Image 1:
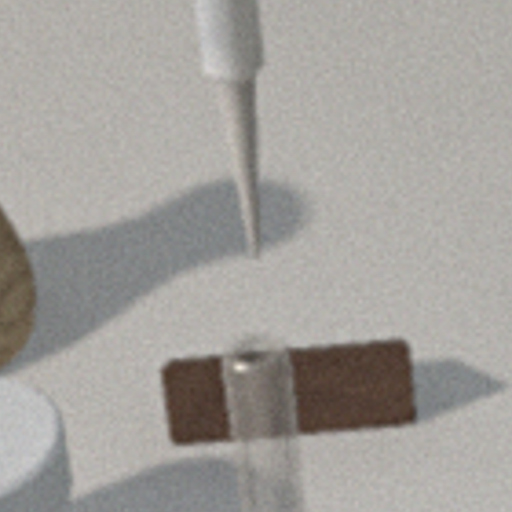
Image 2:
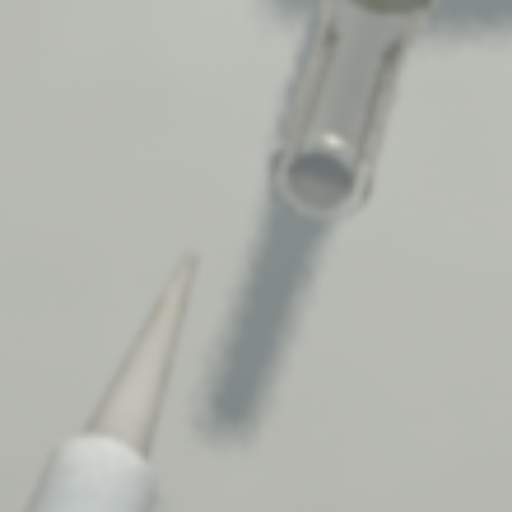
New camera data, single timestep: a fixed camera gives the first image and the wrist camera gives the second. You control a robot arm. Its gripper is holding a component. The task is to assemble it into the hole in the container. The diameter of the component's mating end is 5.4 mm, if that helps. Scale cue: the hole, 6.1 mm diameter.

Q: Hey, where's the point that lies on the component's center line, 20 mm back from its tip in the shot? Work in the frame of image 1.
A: (241, 127)

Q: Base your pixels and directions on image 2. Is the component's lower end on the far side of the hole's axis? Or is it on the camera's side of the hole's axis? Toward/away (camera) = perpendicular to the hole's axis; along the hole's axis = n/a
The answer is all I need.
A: Camera's side

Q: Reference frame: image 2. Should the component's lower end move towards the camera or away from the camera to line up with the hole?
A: Away

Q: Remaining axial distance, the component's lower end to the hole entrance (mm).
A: 20.2 mm

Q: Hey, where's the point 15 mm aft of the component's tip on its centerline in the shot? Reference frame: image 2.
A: (149, 360)

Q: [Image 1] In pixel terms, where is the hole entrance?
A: (254, 349)

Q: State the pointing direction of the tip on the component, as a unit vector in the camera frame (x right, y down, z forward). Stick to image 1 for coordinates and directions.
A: [0.11, 0.89, 0.43]

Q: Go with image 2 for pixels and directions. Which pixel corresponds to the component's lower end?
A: (192, 254)

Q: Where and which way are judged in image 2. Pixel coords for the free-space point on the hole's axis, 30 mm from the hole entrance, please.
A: (261, 370)

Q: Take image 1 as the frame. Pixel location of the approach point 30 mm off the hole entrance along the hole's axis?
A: (233, 166)

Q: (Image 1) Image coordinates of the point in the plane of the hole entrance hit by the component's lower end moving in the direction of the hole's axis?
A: (270, 381)

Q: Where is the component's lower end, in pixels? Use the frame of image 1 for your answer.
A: (256, 257)

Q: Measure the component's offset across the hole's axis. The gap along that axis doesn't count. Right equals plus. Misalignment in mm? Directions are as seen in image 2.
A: -8.4 mm

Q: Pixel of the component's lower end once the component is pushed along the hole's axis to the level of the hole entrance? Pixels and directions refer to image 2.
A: (238, 138)

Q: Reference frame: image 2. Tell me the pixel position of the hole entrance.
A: (320, 180)

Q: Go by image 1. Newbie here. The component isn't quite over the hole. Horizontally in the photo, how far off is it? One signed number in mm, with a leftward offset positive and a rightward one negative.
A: -1.7 mm

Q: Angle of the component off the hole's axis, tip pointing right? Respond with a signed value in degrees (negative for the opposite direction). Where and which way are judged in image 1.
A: 0

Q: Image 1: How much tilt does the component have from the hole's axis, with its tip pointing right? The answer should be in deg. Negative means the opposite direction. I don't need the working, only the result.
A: 0
